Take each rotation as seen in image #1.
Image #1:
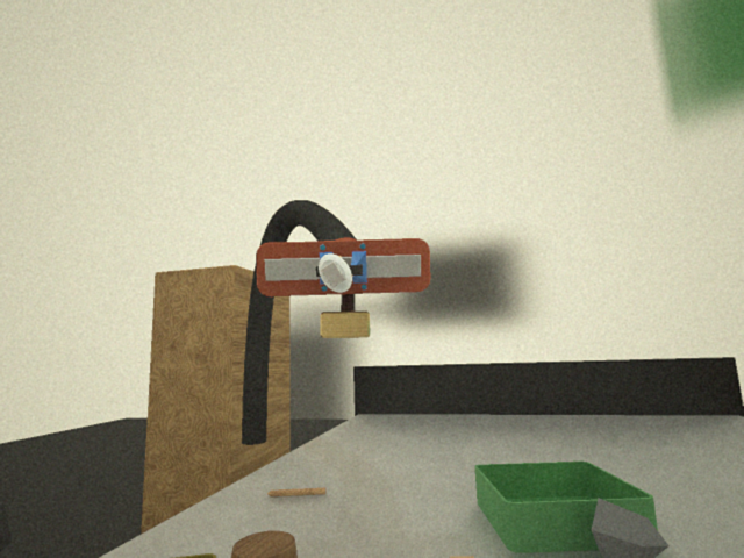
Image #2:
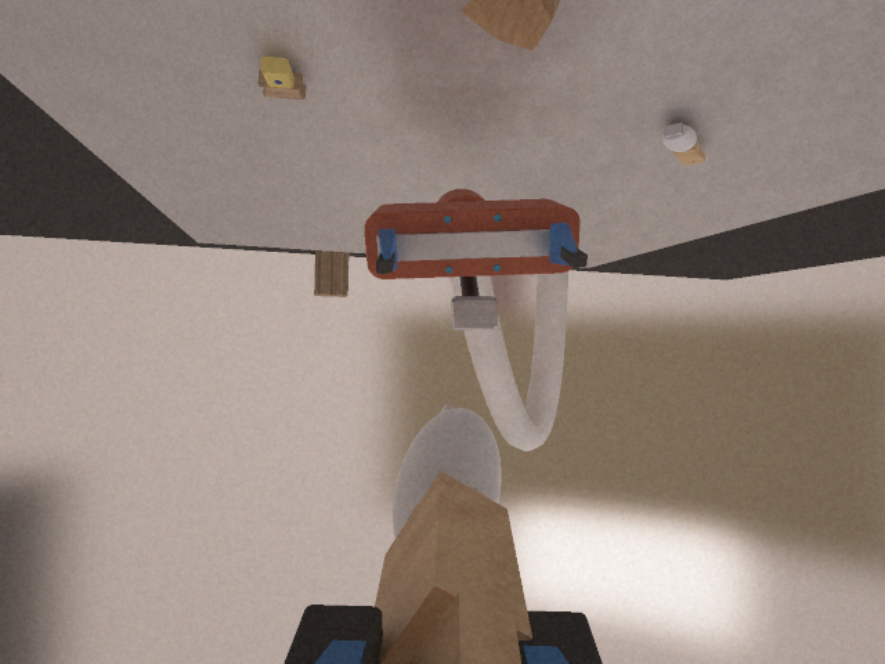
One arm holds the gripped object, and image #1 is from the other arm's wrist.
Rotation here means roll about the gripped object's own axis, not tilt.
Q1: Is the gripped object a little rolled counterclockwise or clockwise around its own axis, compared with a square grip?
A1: Counterclockwise
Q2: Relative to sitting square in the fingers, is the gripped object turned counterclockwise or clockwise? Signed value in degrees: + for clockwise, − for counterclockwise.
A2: -30
